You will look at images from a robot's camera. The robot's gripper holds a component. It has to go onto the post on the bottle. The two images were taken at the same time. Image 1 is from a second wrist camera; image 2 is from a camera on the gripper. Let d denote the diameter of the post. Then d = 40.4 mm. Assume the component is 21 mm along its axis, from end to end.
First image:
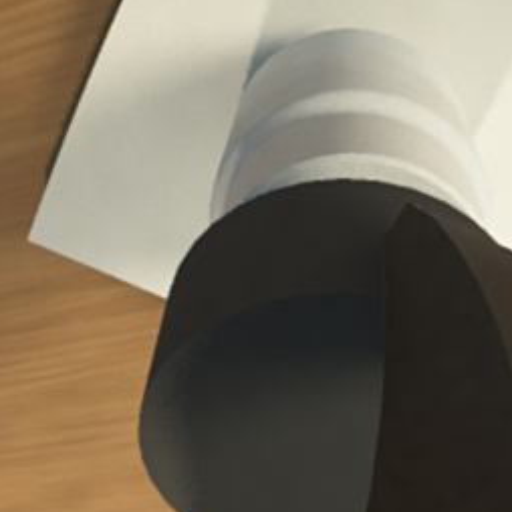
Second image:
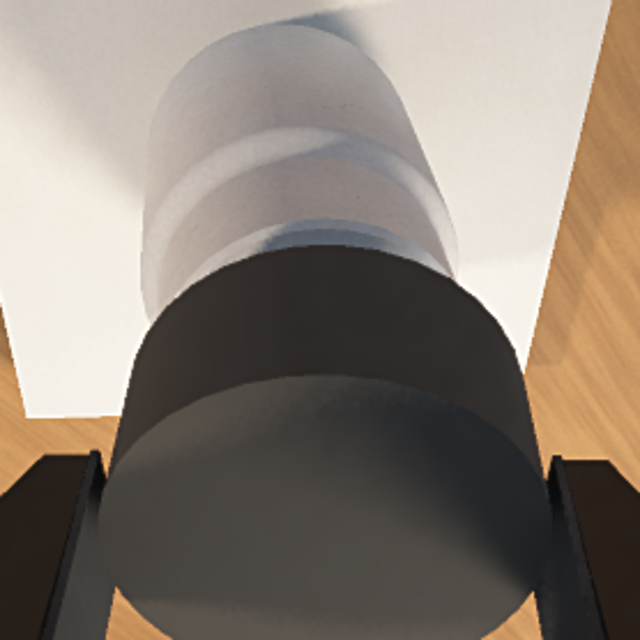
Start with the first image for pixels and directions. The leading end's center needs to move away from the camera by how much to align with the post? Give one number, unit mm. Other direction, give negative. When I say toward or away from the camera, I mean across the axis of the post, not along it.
1
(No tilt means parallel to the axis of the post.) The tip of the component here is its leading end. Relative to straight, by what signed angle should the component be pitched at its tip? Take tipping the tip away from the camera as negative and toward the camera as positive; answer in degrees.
-7°
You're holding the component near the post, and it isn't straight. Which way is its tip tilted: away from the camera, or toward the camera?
toward
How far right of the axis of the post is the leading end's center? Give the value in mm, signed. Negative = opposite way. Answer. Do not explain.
-1
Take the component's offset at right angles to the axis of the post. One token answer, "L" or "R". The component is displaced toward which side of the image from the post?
L
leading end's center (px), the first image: (346, 333)
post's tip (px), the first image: (353, 290)
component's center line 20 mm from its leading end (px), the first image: (344, 451)
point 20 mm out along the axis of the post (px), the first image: (356, 377)
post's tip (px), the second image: (317, 371)
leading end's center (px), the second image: (326, 420)
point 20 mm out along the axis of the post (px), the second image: (335, 477)
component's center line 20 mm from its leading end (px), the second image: (325, 548)
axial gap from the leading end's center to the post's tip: 11 mm
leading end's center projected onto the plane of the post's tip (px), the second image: (316, 363)
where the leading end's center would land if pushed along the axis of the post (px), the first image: (345, 287)
